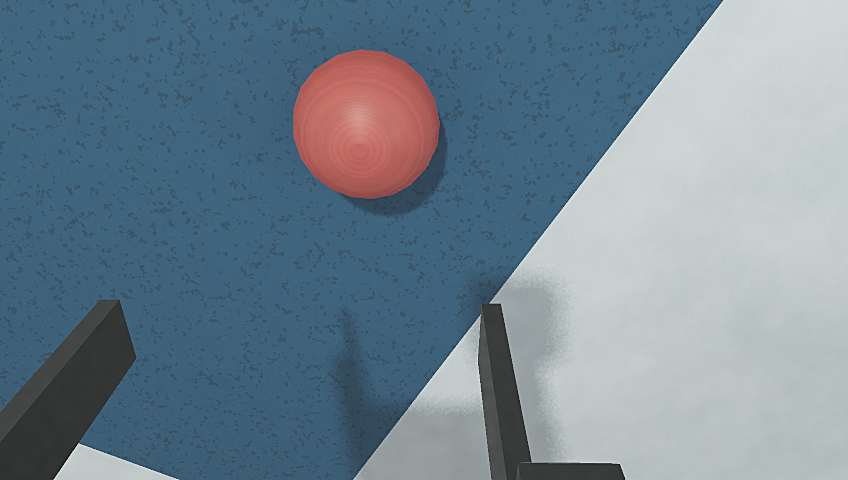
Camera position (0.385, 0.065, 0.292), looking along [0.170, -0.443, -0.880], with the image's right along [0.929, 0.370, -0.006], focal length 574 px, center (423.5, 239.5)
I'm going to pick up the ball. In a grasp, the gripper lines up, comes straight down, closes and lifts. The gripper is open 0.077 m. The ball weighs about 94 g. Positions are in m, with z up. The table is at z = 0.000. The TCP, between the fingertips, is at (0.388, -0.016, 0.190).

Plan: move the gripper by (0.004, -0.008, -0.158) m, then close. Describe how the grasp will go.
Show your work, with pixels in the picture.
Open fingertips: (289, 138) and (453, 140)
Their height above the table: 0.032 m
Way in: clear.
The fingers overlap it by 0.034 m from their tips.
Width at the pads: 0.066 m
Once gripped, the pads press on it head-on.
Weight: about 94 g
Center of mass: (366, 126), 0.007 m horizontally from the middle of where it's gripped
The pads can hold that.
Answer: It's held firmly, and lifts cleanly.

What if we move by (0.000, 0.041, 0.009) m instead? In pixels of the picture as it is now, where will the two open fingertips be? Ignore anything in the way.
(138, 186) and (579, 190)

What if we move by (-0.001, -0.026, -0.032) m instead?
(163, 328) and (430, 331)

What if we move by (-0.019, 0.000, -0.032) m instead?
(112, 233) and (405, 236)

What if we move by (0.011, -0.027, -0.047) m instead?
(222, 311) and (465, 314)

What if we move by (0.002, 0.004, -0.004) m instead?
(150, 307) and (495, 311)

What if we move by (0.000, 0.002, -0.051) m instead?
(209, 217) and (468, 220)

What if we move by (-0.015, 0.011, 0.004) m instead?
(50, 276) and (433, 280)
